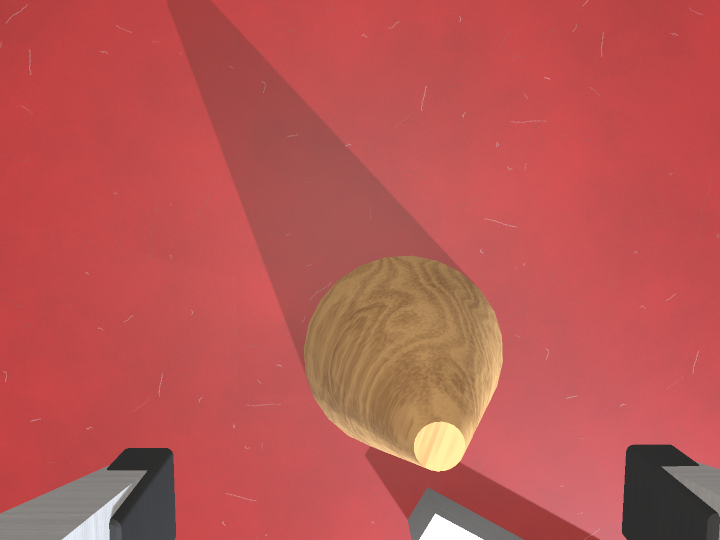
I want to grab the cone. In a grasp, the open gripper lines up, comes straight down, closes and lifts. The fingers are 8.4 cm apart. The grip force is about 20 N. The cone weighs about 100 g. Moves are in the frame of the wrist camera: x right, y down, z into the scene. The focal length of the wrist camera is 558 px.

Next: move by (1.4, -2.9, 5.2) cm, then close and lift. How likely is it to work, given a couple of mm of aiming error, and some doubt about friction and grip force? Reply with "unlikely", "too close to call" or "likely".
unlikely
